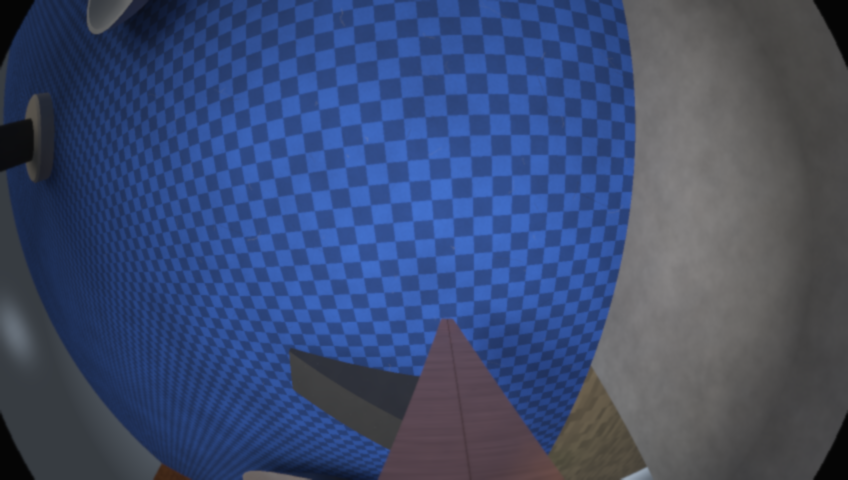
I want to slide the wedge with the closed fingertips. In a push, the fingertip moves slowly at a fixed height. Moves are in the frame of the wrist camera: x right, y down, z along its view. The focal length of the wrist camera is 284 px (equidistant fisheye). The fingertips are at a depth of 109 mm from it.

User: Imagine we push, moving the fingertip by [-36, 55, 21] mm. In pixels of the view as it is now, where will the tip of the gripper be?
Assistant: [372, 408]

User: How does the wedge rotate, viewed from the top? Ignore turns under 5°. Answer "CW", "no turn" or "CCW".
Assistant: no turn
